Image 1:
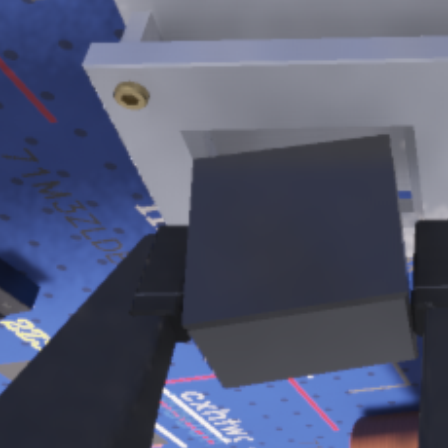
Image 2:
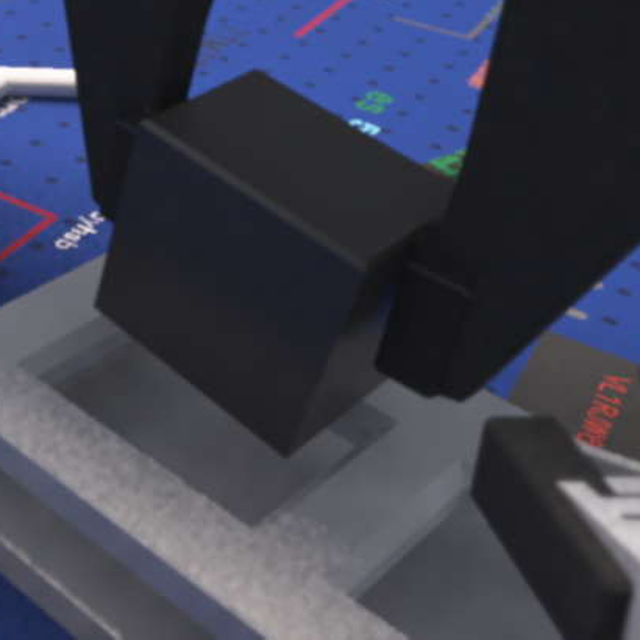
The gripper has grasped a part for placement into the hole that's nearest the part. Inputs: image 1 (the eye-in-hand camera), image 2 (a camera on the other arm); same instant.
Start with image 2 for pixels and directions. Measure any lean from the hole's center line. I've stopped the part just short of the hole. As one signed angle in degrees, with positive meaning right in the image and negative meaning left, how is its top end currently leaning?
6°

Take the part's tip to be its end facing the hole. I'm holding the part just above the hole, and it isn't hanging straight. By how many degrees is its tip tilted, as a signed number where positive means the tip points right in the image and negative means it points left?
-6°

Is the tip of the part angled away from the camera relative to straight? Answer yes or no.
yes

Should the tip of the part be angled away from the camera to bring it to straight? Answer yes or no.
no

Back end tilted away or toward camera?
toward

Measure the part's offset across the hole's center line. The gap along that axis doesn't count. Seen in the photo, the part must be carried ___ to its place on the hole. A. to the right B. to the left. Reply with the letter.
B

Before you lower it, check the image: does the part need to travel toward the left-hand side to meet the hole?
Yes

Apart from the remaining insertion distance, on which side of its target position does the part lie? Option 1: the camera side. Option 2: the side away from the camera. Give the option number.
2

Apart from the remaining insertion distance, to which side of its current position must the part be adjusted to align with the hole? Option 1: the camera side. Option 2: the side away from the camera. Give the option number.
1

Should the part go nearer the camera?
Yes
